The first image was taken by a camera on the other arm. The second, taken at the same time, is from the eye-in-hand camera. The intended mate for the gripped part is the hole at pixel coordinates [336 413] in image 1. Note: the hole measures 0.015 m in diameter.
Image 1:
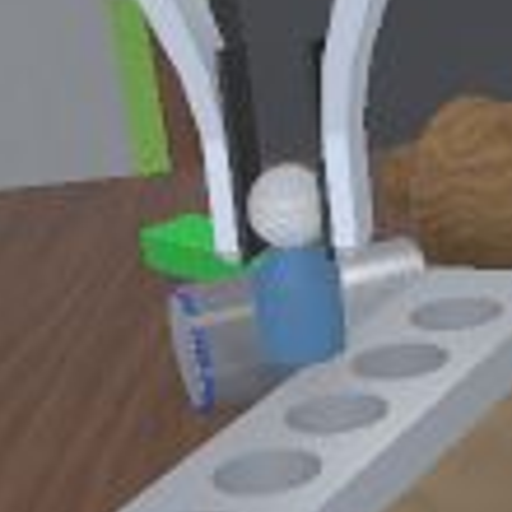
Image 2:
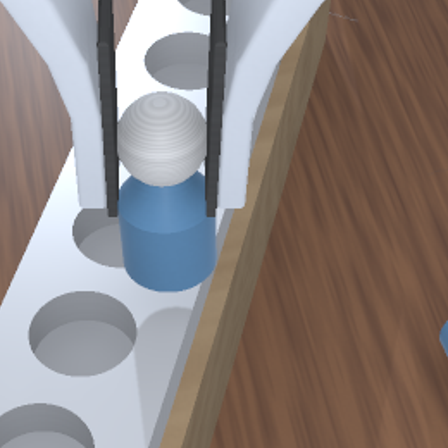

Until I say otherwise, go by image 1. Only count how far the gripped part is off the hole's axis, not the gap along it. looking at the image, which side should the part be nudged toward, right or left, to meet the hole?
right
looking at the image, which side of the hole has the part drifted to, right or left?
left
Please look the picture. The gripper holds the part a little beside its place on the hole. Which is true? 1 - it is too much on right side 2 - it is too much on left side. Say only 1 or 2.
2
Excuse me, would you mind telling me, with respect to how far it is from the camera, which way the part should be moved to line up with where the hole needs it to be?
Nearer the camera
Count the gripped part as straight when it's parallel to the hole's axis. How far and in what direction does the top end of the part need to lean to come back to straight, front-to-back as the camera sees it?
3° away from the camera
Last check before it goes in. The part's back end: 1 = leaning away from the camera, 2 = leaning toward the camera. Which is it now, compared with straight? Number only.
2
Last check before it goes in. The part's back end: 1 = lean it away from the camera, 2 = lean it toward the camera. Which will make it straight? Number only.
1
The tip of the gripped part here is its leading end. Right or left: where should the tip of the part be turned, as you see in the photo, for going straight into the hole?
right
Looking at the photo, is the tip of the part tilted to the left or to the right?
To the left.
